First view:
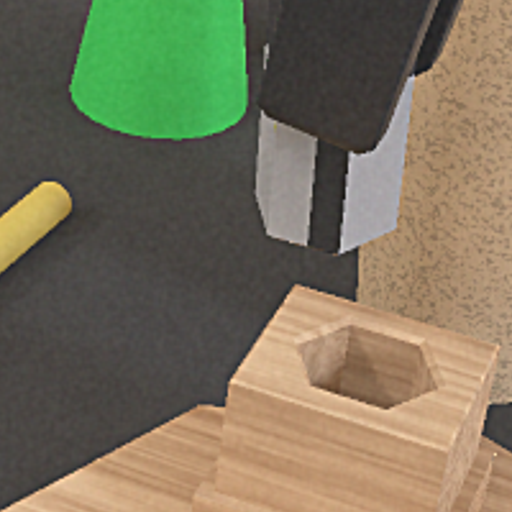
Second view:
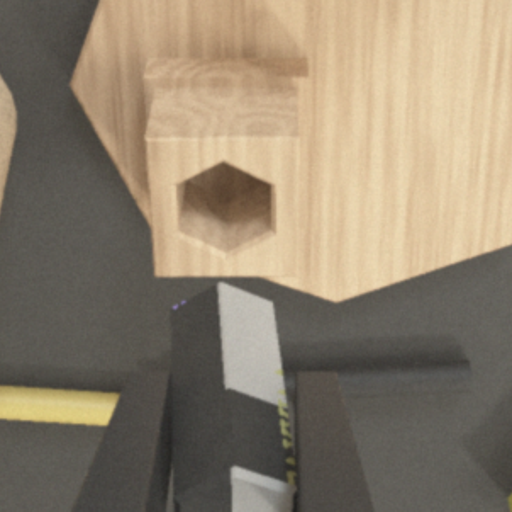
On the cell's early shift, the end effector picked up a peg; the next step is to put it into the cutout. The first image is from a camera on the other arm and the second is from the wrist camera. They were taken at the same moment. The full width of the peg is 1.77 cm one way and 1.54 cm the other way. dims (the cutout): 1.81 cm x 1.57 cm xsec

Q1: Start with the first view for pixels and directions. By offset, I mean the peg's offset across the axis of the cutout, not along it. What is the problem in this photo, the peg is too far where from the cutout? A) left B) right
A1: A

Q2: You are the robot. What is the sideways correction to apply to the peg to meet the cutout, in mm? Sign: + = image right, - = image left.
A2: +8.1 mm

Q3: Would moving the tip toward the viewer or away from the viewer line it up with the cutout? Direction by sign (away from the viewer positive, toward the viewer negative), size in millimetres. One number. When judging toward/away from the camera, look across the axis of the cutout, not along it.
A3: -1.5

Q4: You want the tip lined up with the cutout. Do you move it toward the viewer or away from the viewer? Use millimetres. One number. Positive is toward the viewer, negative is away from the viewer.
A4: 1.5

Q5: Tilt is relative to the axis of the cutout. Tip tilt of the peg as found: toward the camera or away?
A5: As found, the tip is tilted 5° away from the camera.

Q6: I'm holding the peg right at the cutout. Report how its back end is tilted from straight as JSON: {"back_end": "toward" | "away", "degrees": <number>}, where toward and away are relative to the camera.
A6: {"back_end": "toward", "degrees": 5}

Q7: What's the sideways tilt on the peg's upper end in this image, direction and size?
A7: Left, 3°
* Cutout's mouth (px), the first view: (367, 361)
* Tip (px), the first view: (324, 216)
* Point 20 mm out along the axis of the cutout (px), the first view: (391, 226)
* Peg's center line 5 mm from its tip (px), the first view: (327, 182)
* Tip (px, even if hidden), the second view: (222, 324)
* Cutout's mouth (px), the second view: (224, 210)
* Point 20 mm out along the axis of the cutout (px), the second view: (218, 285)
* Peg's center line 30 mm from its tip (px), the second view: (233, 479)
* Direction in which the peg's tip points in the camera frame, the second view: [-0.10, -0.49, 0.87]
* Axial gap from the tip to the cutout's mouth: 19.0 mm
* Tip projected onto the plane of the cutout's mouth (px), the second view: (227, 251)
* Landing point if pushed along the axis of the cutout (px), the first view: (303, 343)
